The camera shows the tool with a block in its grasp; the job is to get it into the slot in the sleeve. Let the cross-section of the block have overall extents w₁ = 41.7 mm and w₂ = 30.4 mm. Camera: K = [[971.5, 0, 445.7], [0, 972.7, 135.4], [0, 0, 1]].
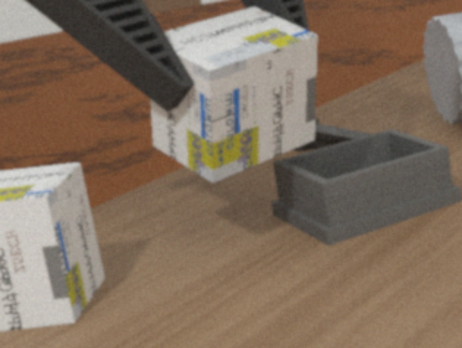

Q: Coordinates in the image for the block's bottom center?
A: (235, 143)
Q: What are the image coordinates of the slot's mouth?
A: (360, 154)
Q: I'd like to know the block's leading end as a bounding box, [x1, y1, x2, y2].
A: [153, 108, 314, 183]
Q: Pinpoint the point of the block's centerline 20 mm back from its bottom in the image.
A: (234, 88)
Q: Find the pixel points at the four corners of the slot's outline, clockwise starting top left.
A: (284, 161), (388, 132), (435, 147), (327, 179)
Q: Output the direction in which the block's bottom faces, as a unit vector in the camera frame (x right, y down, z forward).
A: [-0.09, 0.88, 0.47]
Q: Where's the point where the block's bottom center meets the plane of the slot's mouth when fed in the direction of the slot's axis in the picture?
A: (241, 178)
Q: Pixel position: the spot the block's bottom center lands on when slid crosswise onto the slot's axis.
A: (355, 120)
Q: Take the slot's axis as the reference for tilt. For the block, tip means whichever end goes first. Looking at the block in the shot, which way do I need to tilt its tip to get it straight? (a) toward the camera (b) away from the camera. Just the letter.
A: a
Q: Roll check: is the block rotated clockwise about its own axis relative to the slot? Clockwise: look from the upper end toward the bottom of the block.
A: no
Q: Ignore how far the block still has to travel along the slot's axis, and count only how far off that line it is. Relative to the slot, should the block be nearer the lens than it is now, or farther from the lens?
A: Farther
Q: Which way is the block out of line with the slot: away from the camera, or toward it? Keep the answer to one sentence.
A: It is out of line toward the camera.
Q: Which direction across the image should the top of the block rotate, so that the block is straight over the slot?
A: Left
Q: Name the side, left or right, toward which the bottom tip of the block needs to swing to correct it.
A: right
